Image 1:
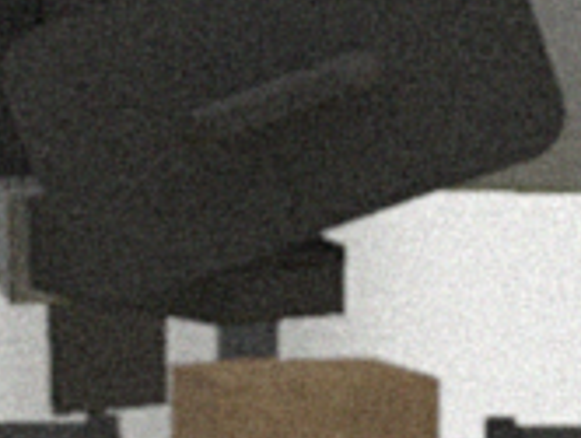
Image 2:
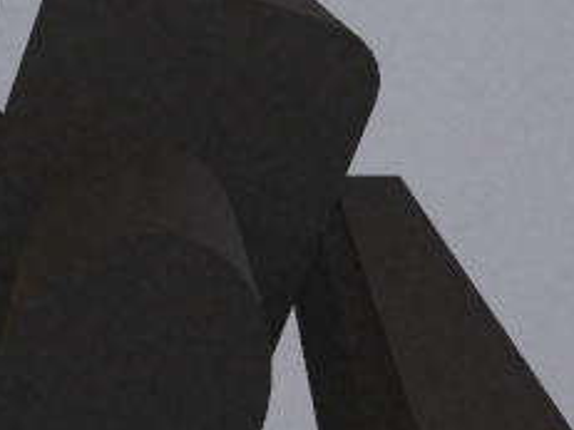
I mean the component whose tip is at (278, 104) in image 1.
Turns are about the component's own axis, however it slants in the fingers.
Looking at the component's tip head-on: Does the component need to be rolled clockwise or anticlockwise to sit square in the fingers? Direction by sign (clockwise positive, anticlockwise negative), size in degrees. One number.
19
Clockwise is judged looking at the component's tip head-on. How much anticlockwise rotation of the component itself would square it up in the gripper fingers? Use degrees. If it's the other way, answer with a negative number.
-19
